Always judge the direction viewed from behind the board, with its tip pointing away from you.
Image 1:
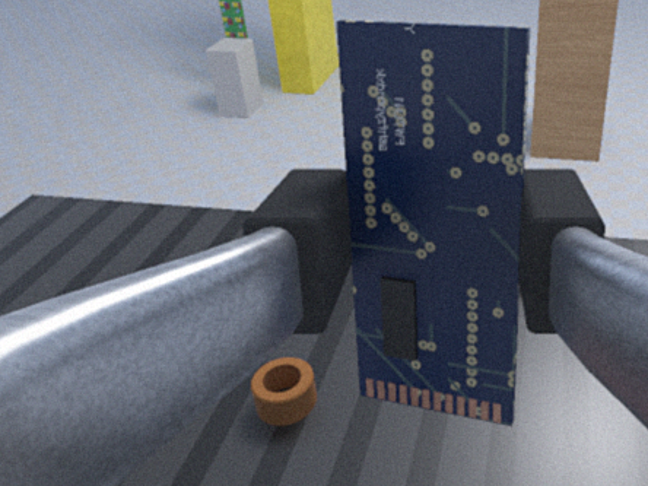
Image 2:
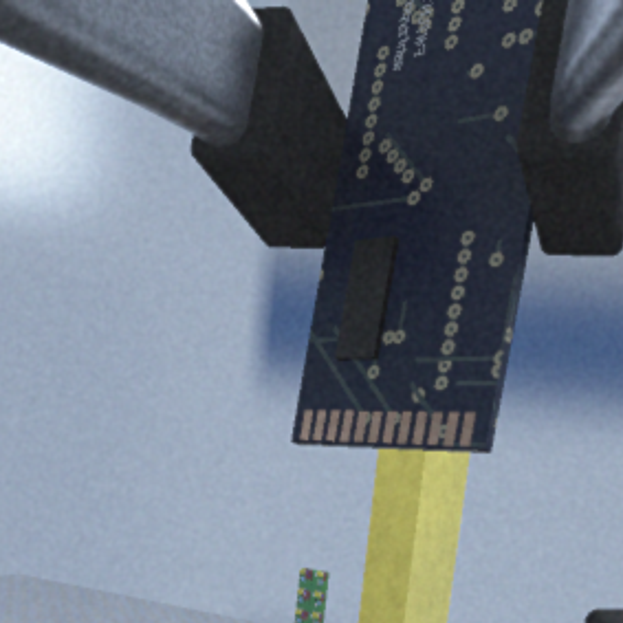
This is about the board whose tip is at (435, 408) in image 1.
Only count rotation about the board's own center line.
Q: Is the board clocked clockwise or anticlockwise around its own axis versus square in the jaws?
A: Clockwise
